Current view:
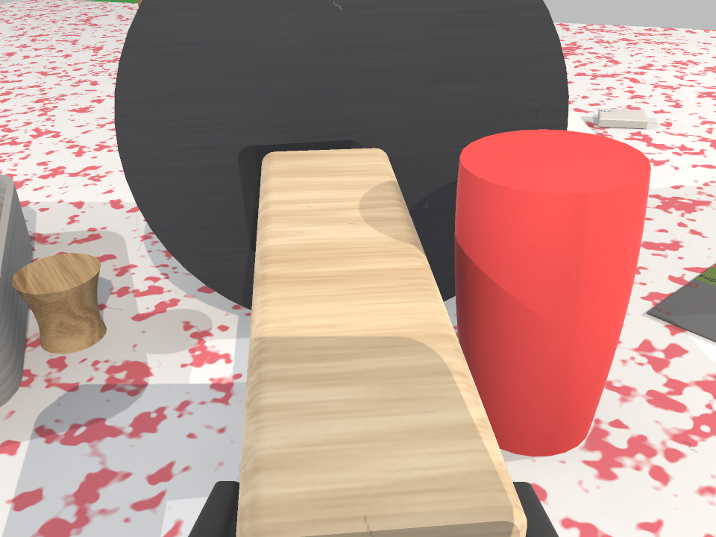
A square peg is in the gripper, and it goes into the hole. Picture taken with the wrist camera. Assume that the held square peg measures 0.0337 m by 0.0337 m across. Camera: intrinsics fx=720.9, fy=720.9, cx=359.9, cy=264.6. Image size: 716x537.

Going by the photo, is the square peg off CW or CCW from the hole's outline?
It's off 2° CW.
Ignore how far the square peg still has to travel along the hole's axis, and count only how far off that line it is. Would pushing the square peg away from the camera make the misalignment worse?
Yes
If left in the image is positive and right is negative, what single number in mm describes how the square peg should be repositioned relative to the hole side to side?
+6 mm
